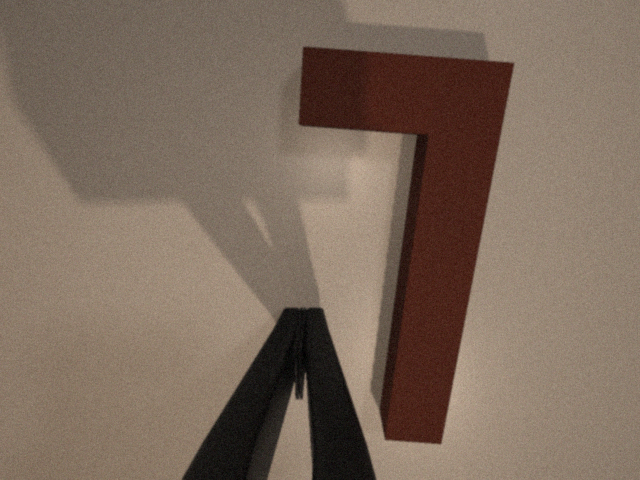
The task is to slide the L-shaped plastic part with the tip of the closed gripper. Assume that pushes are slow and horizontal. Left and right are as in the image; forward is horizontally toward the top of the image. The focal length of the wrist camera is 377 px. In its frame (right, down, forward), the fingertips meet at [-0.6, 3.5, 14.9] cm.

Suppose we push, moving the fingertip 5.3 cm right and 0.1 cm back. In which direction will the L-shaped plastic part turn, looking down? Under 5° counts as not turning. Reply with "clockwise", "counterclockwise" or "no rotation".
counterclockwise

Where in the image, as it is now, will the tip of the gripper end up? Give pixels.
[439, 331]

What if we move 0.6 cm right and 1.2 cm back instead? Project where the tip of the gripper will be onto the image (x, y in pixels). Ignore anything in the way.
[319, 355]

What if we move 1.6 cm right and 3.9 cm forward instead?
[345, 234]

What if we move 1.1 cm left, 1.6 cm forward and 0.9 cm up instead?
[272, 301]
